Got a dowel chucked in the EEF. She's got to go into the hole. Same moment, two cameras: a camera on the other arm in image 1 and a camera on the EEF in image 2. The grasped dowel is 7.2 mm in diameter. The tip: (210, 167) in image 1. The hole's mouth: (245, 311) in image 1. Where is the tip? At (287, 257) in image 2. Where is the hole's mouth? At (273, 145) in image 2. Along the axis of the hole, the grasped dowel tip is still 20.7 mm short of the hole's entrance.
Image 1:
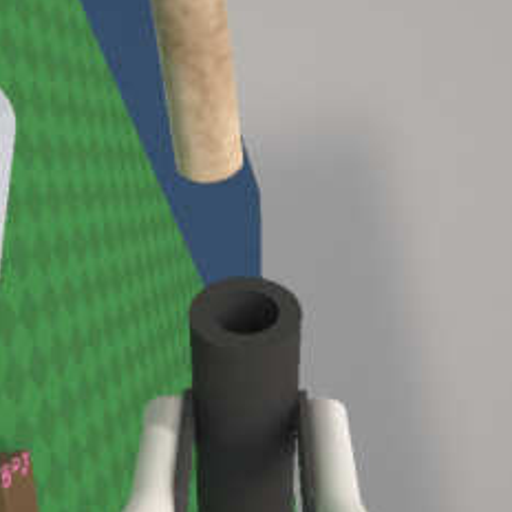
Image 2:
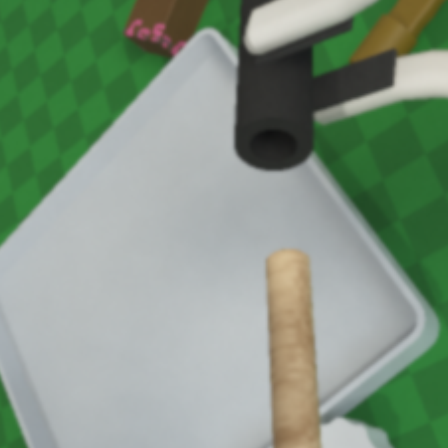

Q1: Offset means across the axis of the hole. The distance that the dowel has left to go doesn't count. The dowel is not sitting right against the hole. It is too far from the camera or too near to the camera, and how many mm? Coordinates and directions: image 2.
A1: Too far from the camera, by 3 mm.
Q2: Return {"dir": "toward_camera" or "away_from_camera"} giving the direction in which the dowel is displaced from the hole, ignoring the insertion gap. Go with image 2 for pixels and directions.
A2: {"dir": "away_from_camera"}
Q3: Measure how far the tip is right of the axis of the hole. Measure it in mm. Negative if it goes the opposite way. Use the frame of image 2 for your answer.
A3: +3
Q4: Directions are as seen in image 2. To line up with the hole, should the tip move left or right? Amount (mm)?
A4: left, 3 mm
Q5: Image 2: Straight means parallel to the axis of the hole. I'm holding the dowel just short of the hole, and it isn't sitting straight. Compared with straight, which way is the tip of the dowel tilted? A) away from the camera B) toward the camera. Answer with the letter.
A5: B
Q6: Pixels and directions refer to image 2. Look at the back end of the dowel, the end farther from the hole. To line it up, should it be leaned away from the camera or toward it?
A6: Toward it
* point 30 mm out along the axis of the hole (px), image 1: (245, 87)
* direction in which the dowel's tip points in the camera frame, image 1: [0.11, 0.84, 0.53]
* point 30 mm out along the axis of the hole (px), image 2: (270, 299)
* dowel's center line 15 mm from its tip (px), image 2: (291, 343)
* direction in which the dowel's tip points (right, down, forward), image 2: [-0.03, -0.92, 0.38]
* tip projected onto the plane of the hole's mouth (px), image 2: (288, 156)
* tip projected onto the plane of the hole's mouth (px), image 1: (213, 314)
